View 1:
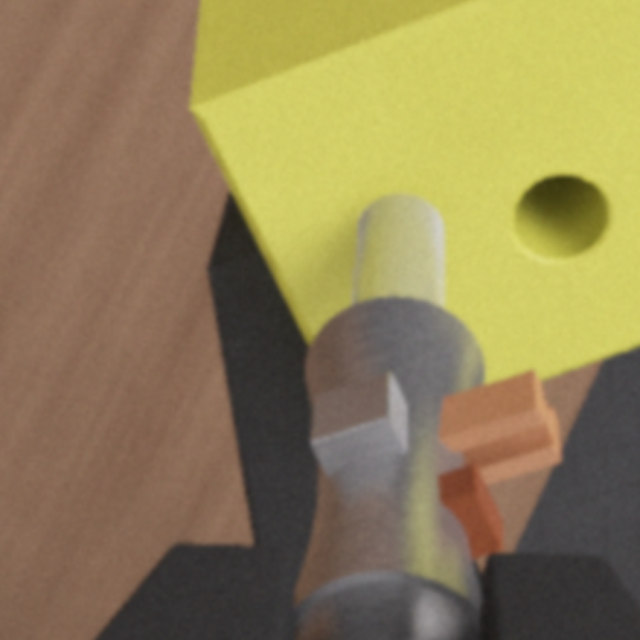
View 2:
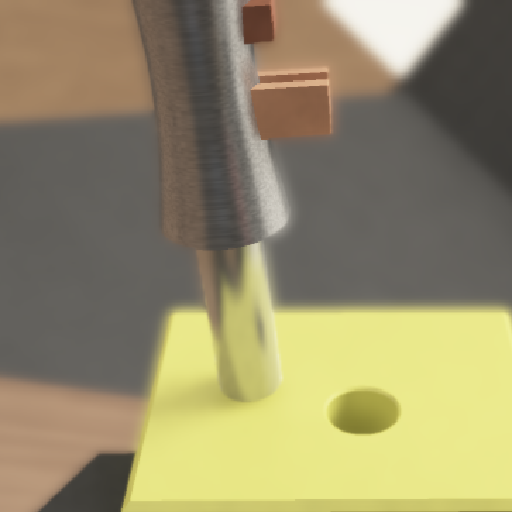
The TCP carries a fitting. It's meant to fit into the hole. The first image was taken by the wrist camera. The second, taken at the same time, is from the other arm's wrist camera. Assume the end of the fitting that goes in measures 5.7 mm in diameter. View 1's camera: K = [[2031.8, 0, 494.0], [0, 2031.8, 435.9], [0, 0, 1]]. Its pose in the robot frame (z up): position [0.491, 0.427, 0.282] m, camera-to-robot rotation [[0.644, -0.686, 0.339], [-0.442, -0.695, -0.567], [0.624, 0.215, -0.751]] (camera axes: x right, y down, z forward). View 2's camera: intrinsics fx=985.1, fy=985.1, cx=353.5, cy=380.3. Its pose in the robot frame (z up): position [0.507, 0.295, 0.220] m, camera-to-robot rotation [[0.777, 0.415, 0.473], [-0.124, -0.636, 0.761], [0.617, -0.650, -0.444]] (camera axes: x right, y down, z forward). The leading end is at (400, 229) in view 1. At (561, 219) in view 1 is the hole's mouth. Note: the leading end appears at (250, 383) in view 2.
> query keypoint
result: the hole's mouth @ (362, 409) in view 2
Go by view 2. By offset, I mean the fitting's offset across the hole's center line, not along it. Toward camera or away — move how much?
4.0 mm toward the camera.
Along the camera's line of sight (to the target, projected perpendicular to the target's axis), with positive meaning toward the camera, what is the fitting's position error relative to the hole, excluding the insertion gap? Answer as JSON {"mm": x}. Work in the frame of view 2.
{"mm": -4.0}
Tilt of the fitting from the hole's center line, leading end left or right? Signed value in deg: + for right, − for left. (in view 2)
4
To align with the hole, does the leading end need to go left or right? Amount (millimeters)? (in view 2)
9.9 mm right
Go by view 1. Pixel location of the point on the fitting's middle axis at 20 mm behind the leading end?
(394, 402)
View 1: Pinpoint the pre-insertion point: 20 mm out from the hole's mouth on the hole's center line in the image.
(598, 382)
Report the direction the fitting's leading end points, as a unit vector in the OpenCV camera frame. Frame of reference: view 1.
[-0.02, -0.58, 0.81]
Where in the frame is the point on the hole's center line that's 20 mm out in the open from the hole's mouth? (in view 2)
(365, 205)
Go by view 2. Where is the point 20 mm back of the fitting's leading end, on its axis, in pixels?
(220, 181)
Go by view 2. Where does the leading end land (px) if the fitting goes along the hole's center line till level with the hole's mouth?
(251, 385)
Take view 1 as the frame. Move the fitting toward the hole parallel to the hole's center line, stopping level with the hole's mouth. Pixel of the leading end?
(400, 227)
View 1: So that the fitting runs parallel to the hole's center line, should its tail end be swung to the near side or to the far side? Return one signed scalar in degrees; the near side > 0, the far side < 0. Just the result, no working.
1
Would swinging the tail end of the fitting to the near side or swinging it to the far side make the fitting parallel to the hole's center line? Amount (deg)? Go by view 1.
1° to the near side
